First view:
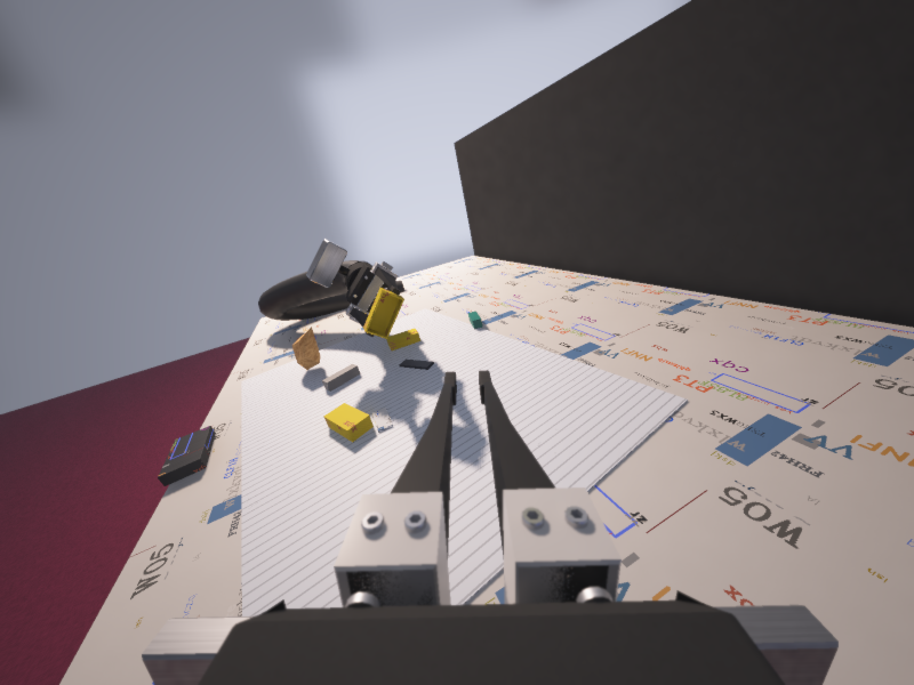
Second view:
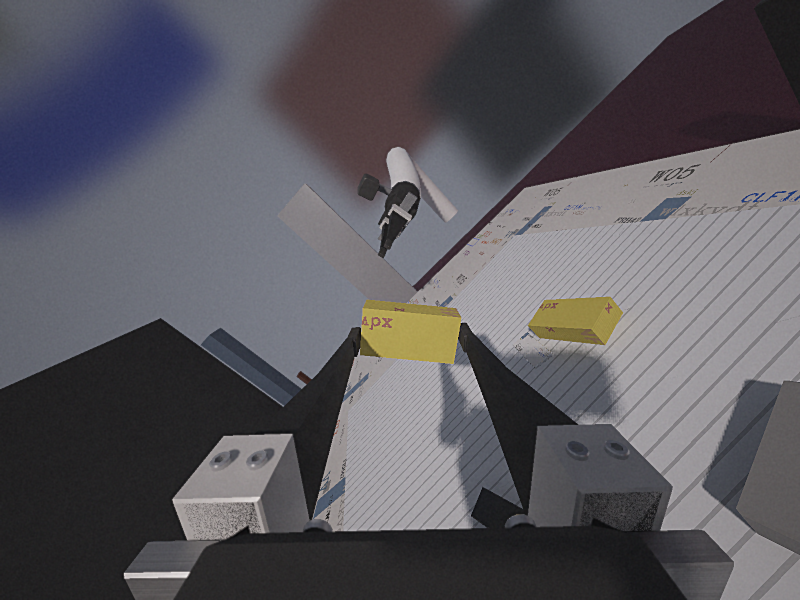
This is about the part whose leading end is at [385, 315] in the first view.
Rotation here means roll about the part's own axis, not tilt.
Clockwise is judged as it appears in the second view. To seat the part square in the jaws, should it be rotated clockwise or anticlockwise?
anticlockwise
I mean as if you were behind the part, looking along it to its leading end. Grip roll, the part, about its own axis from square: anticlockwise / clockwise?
clockwise
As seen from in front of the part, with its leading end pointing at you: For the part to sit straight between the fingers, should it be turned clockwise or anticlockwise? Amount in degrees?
8.4° clockwise
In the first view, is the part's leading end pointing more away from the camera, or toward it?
toward
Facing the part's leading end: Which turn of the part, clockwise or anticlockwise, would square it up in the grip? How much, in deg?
8.4° clockwise
